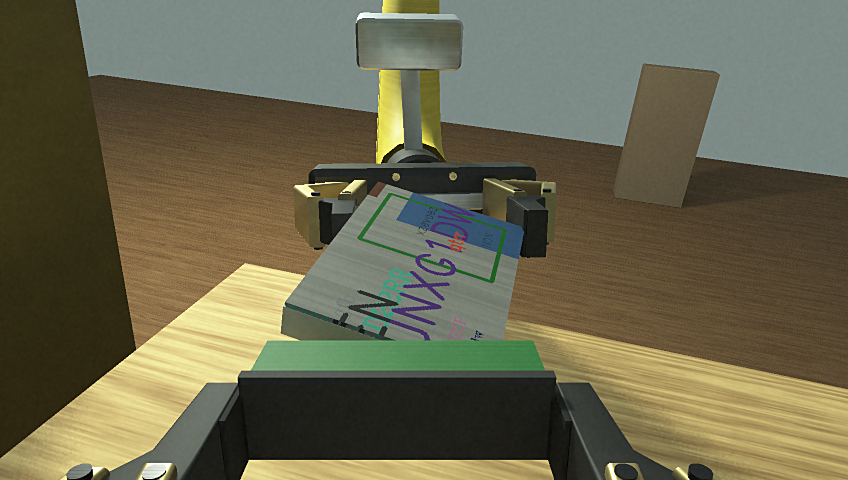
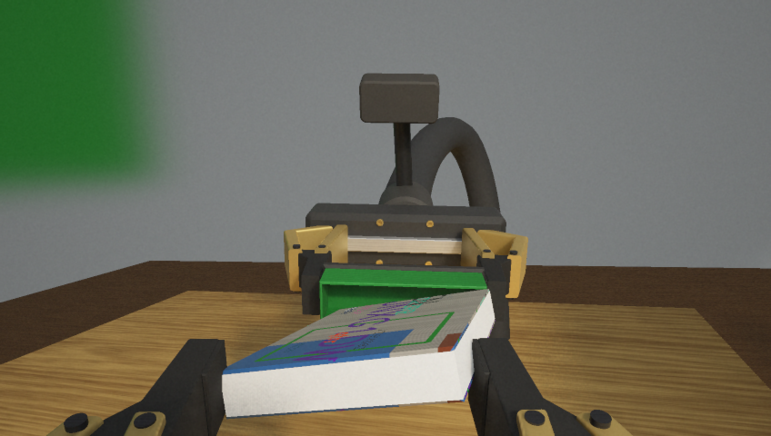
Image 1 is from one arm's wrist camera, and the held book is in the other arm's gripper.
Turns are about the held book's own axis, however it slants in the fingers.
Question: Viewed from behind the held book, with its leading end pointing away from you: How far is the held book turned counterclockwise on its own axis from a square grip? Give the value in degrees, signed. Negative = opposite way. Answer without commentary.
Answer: 11
